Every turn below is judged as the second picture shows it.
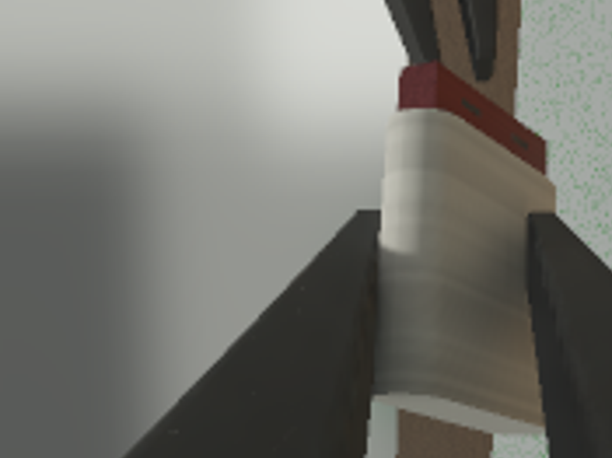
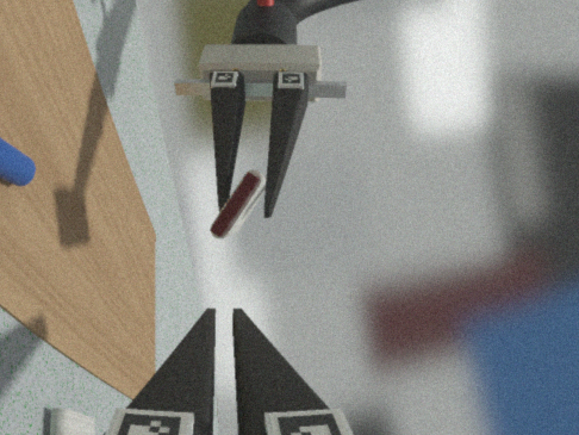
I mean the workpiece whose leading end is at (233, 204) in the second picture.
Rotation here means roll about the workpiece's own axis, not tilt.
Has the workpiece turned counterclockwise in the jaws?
no

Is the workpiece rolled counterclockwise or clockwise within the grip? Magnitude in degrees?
clockwise, 31°

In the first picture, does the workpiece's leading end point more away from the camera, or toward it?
away
